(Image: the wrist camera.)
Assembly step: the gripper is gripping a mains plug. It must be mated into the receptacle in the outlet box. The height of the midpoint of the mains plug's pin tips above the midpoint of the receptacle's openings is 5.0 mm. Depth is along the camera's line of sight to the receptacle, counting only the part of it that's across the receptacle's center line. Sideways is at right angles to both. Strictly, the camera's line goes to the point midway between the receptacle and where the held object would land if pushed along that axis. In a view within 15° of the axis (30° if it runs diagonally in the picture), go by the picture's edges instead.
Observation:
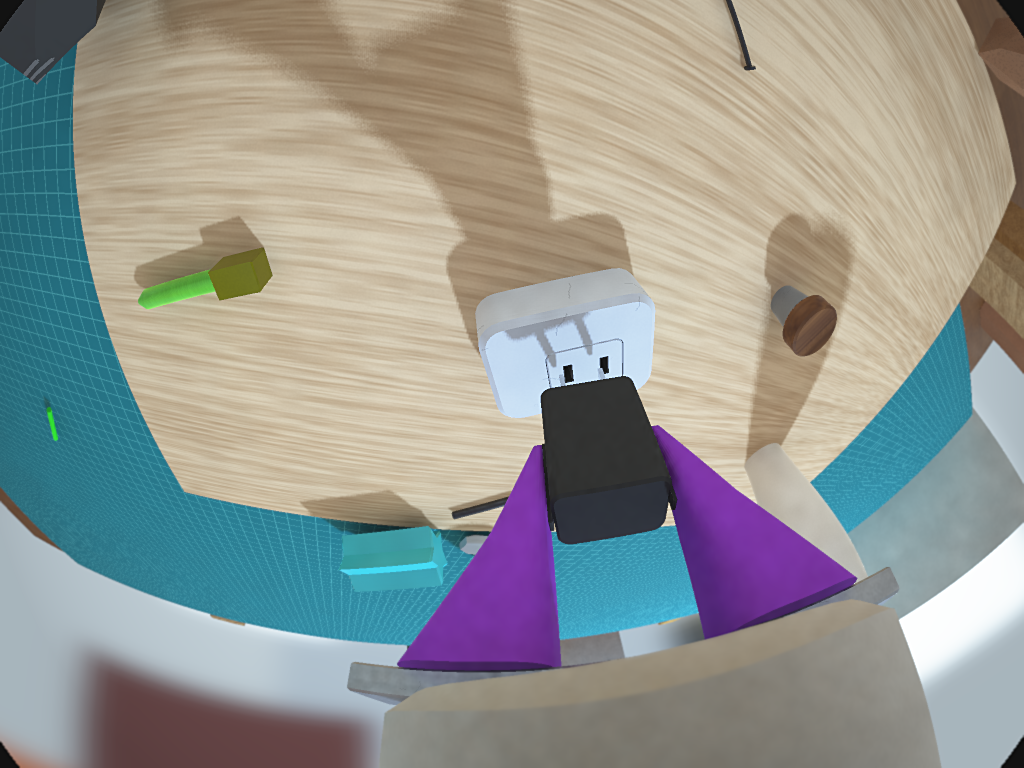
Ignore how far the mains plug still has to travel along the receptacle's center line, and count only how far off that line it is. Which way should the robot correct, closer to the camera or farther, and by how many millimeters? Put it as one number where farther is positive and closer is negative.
+2 mm
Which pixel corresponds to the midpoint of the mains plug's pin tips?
(581, 378)
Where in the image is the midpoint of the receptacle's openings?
(586, 369)
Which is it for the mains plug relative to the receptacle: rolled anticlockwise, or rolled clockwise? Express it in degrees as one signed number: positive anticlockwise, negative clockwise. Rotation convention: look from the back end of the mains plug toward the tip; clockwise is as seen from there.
0
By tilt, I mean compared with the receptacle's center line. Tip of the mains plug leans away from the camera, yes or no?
Yes
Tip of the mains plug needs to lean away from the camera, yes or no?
No
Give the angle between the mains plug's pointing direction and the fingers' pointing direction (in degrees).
0°
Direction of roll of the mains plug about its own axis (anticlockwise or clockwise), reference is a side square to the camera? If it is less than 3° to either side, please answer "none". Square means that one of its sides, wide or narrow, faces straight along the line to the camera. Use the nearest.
clockwise
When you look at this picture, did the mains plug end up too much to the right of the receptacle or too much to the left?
left
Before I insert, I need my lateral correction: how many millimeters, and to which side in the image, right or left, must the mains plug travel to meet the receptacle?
3 mm, right
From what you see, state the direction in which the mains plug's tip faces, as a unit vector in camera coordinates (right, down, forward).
[0.00, -0.60, 0.80]
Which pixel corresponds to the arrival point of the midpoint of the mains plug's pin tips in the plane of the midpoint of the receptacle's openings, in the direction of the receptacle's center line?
(577, 368)
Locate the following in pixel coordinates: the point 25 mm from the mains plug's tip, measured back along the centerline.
(594, 431)
